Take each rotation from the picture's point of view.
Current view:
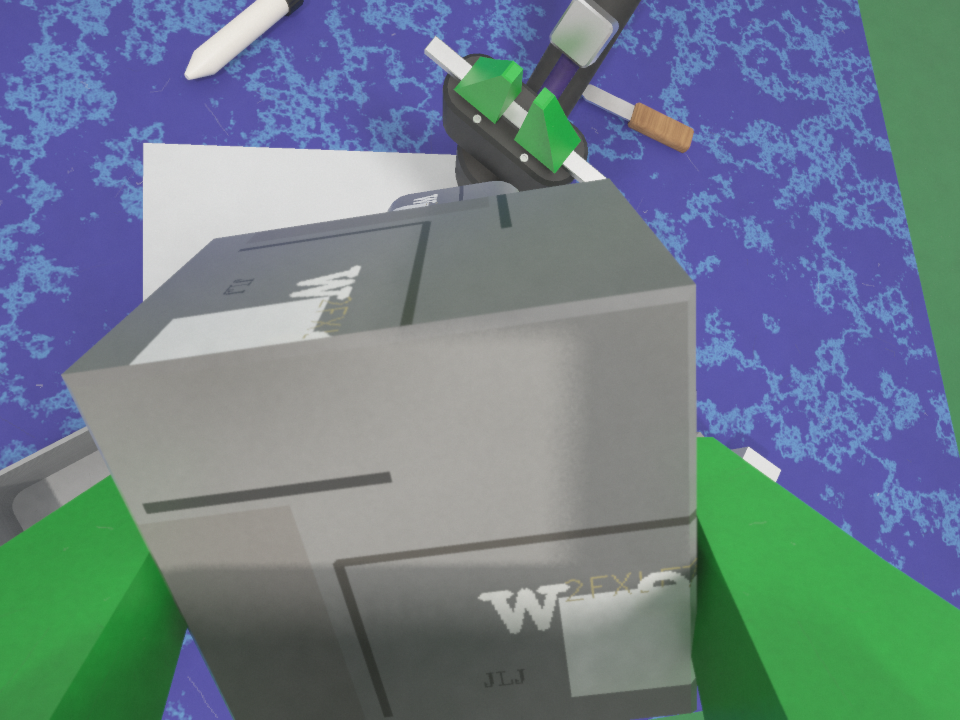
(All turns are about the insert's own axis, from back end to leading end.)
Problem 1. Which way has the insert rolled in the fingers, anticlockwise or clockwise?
Anticlockwise
